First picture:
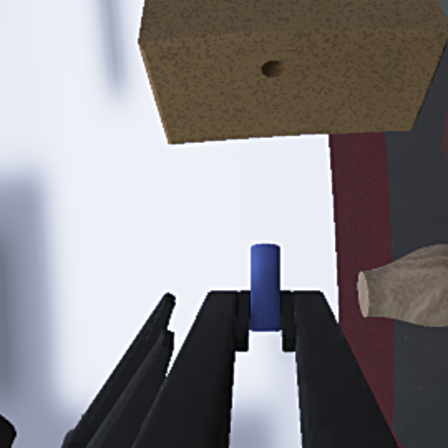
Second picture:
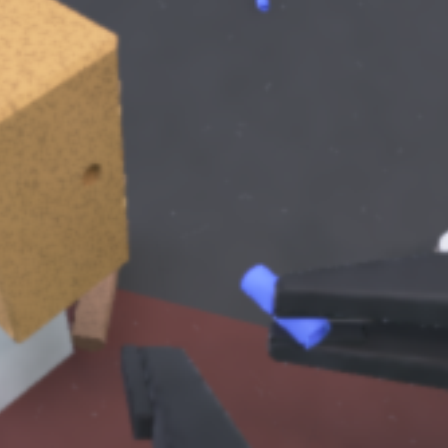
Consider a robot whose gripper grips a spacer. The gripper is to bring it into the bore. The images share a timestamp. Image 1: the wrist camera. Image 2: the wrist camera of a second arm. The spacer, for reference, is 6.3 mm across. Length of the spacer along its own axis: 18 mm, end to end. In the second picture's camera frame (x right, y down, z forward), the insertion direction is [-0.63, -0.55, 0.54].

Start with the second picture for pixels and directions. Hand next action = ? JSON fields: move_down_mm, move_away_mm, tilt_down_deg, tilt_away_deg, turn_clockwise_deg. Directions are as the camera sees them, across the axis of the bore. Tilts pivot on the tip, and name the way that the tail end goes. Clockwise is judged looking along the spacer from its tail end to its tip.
{"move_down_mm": 3.3, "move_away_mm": 5.2, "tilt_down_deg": -5, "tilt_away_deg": 8, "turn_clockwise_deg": 0}
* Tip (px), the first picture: x=265, y=247
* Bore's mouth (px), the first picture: x=273, y=68
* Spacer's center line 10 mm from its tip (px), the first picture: x=265, y=293
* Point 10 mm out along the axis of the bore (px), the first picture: x=276, y=96
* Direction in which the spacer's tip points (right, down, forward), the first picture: [0.00, -0.95, 0.31]
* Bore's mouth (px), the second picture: x=91, y=175
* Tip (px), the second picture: x=253, y=277
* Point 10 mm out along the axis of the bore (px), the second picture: x=118, y=195
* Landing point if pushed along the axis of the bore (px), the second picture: x=90, y=157
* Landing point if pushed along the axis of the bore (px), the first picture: x=250, y=69
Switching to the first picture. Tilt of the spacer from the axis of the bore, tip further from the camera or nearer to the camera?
Nearer
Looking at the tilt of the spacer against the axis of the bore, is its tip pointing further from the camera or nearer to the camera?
Nearer
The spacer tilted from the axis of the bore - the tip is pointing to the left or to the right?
Right
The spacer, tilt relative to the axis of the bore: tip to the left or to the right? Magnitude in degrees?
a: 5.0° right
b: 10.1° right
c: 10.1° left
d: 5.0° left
a
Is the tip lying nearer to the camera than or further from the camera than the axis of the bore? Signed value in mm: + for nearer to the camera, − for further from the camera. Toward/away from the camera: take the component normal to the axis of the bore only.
1
